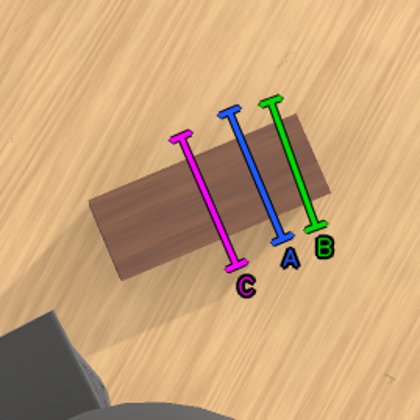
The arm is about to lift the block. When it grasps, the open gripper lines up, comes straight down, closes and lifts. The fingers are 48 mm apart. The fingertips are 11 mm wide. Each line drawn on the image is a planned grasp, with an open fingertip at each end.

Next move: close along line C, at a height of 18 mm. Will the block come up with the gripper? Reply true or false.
true
